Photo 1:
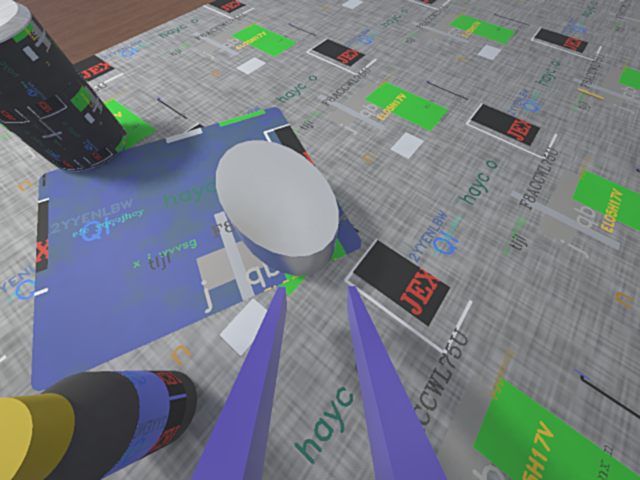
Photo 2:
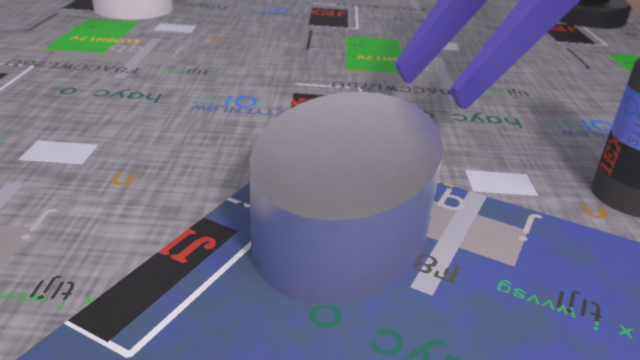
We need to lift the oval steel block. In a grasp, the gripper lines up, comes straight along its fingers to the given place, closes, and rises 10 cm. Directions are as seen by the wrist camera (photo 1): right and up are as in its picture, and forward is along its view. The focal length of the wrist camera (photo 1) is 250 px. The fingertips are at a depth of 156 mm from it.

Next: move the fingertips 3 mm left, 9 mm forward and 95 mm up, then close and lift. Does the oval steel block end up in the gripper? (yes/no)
no

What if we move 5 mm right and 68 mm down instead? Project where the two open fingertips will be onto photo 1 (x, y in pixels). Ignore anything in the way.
(295, 406) and (356, 405)

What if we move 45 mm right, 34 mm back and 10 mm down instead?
(369, 332) and (447, 331)

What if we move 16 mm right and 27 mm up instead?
(312, 253) and (372, 252)

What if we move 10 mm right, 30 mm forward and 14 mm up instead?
(305, 269) and (356, 268)

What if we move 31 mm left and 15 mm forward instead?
(243, 291) and (299, 291)

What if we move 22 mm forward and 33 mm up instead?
(290, 243) and (343, 242)

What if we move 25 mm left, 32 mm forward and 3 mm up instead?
(259, 283) and (309, 283)
